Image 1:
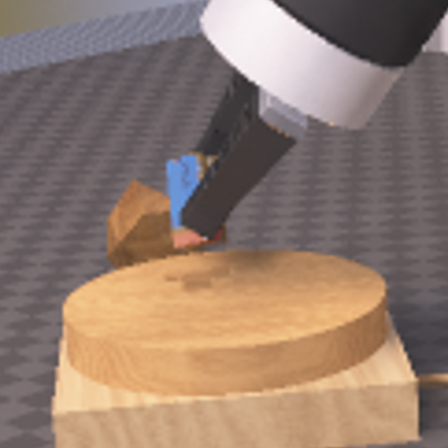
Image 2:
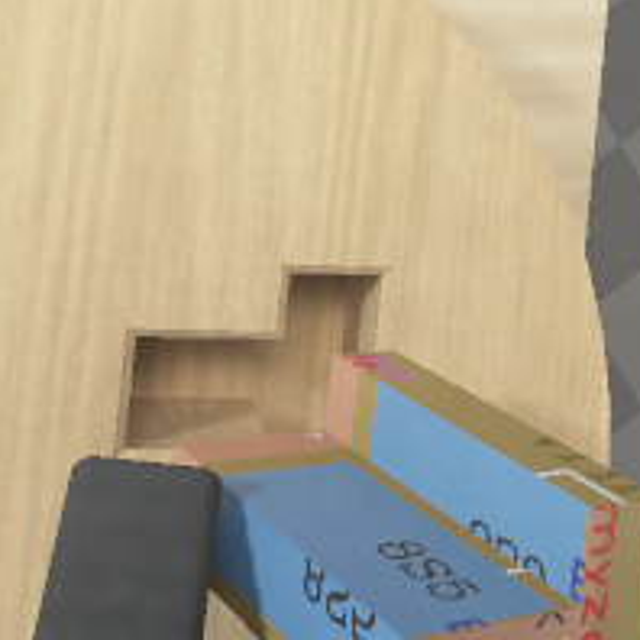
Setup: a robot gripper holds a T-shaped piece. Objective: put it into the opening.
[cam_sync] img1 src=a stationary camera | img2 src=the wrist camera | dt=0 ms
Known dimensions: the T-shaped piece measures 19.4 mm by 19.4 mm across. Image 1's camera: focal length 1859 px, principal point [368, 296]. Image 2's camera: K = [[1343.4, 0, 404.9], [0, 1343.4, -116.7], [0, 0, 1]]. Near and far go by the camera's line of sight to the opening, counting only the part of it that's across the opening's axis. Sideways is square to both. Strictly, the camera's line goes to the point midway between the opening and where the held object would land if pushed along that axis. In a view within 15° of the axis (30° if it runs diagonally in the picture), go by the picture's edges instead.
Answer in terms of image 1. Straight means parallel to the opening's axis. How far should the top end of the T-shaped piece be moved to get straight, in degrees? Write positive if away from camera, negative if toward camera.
-19°

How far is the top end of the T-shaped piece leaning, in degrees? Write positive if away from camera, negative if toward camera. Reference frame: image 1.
+19°

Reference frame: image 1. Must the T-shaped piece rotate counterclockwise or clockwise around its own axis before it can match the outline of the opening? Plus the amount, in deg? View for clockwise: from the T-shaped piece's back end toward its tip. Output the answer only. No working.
3° counterclockwise

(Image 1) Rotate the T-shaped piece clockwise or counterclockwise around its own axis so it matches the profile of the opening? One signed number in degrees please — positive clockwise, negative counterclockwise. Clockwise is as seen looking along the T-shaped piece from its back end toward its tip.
-3

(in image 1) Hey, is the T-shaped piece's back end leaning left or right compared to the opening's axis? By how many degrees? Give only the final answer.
1° left

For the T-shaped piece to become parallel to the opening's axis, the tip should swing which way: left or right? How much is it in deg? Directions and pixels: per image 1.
1° left
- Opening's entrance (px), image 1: [198, 279]
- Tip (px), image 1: [199, 243]
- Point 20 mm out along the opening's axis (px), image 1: [194, 227]
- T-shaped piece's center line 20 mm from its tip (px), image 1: [195, 188]
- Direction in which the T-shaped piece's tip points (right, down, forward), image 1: [0.09, 1.00, -0.03]
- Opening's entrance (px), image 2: [254, 397]
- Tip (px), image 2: [279, 478]
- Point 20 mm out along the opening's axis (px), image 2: [294, 493]
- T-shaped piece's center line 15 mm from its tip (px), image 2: [381, 559]
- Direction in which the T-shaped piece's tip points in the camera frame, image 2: [-0.56, -0.02, 0.83]
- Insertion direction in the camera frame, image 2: [-0.26, 0.01, 0.97]
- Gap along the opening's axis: 14 mm
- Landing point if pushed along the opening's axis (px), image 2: [253, 414]
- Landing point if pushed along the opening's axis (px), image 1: [202, 279]

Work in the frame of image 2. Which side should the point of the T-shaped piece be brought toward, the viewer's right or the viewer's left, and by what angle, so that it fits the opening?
The viewer's right, 17°

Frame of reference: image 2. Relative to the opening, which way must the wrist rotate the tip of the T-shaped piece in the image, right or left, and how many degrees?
Right, 17 degrees

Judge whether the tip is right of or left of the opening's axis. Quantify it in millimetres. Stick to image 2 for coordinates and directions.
1 mm left
